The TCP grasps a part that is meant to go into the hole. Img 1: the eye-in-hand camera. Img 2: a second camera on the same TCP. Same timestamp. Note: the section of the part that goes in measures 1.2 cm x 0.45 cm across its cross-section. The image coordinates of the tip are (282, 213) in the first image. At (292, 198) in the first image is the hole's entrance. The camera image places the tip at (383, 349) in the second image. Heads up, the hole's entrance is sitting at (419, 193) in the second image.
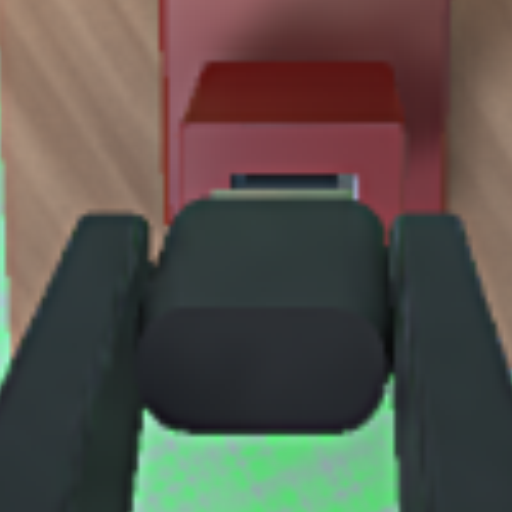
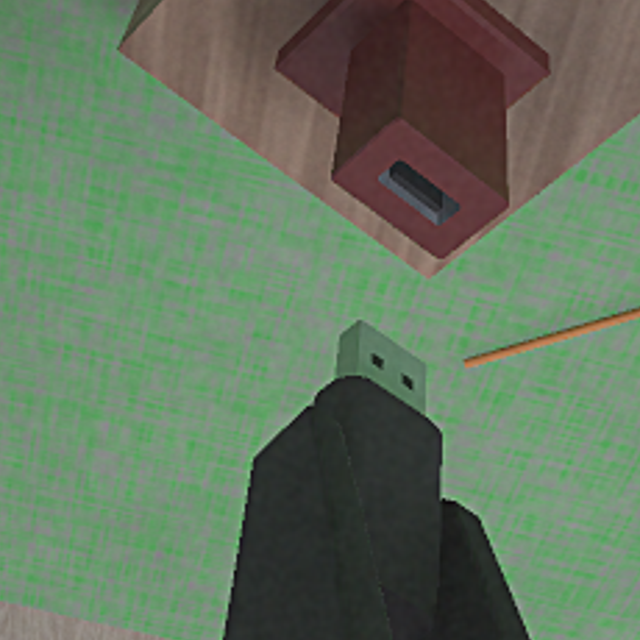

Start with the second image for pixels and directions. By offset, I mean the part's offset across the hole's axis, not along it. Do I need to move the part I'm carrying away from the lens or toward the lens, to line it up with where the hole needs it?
I need to move it toward the lens.
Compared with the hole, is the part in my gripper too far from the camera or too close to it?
It's too far from the camera.
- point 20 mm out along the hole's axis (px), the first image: (288, 252)
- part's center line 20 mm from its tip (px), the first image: (273, 282)
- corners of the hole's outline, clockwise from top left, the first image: (229, 172), (355, 173), (354, 223), (229, 223)
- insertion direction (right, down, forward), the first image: [0.00, -0.26, 0.97]
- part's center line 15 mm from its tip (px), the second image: (377, 435)
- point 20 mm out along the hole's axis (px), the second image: (414, 281)
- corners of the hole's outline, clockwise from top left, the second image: (376, 179), (400, 158), (463, 206), (438, 226)
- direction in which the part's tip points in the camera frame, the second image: [0.08, -0.56, 0.82]
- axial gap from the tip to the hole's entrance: 28.6 mm
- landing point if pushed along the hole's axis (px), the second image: (394, 216)
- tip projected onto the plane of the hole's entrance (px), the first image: (289, 141)
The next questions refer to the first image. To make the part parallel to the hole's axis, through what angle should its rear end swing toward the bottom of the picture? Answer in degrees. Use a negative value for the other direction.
0
